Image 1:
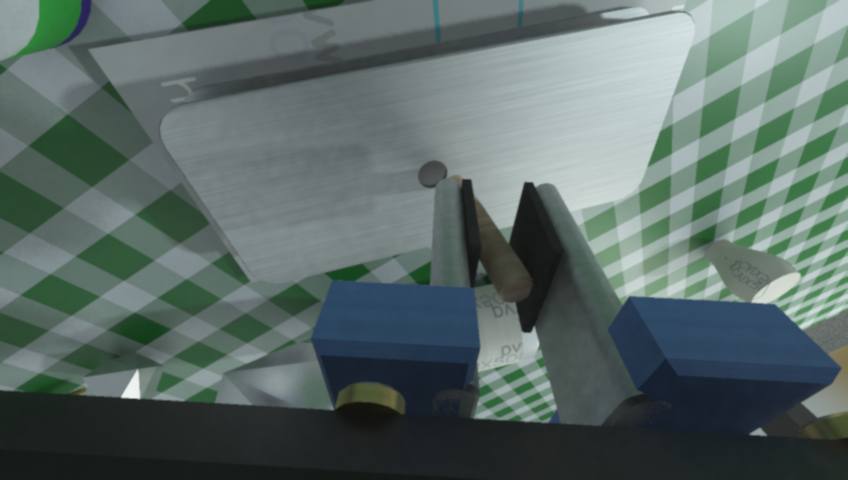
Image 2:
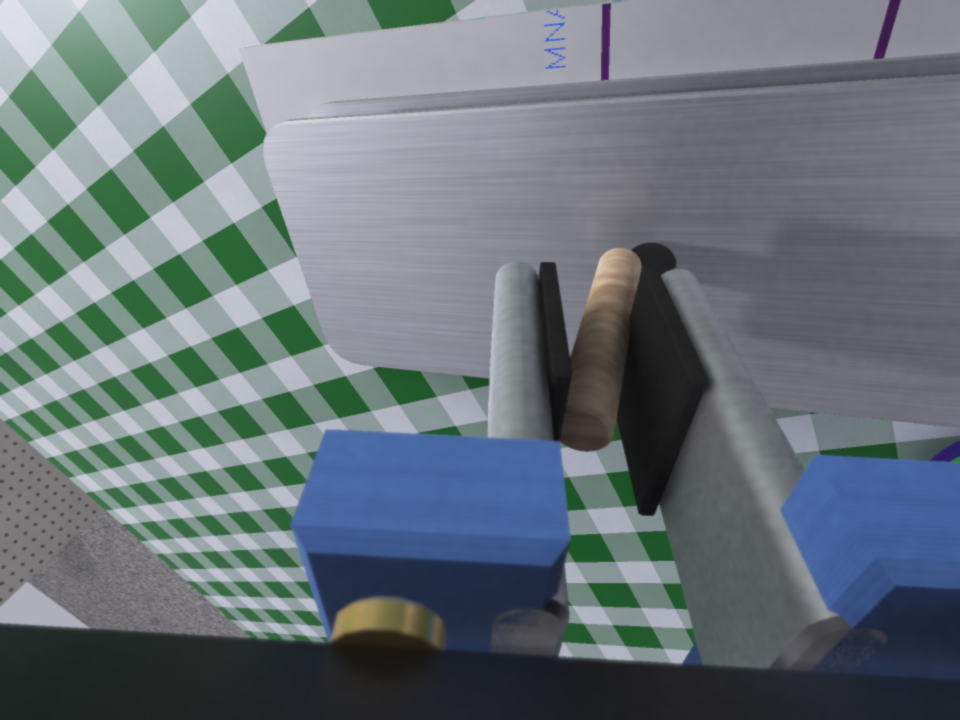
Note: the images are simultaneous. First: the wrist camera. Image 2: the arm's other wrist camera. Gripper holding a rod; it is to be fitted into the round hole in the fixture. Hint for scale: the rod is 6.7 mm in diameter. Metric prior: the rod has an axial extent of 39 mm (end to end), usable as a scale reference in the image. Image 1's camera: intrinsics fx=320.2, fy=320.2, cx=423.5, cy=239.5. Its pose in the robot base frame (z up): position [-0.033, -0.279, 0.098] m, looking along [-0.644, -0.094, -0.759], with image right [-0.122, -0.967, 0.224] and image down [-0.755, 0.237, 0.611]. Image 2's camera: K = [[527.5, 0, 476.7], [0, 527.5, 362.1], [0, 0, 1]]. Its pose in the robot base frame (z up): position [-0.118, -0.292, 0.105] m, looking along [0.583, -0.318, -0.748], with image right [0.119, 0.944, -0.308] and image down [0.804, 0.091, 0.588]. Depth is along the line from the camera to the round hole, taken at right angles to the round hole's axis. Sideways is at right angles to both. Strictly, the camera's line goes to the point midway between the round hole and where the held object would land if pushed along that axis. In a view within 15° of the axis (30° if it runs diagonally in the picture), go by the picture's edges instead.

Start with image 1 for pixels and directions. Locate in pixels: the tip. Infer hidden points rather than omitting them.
[453, 185]
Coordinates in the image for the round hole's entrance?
[432, 174]
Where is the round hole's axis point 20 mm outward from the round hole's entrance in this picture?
[454, 214]
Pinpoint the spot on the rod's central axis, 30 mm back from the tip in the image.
[497, 258]
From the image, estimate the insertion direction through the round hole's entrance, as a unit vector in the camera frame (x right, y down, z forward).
[-0.22, -0.61, 0.76]
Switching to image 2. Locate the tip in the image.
[619, 265]
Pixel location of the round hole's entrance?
[649, 265]
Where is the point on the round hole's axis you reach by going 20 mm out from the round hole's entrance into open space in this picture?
[640, 331]
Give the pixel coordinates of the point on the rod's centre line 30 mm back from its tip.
[593, 379]
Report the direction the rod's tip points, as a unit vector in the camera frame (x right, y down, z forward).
[0.31, -0.59, 0.75]
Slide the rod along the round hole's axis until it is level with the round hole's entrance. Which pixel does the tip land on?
[622, 253]
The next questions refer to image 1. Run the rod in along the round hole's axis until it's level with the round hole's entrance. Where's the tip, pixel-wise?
[448, 177]
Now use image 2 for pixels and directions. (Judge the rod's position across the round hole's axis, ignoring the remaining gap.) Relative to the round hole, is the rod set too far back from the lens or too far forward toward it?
Too far forward toward the lens, 1.6 mm.
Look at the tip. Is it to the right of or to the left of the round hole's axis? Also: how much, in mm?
left, 4.7 mm
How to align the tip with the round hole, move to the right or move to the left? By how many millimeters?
right, 4.7 mm
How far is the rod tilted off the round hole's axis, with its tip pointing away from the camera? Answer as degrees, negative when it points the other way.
0
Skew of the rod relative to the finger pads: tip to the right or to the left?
right
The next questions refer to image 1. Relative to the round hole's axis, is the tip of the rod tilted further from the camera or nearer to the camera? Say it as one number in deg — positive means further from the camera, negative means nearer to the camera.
0
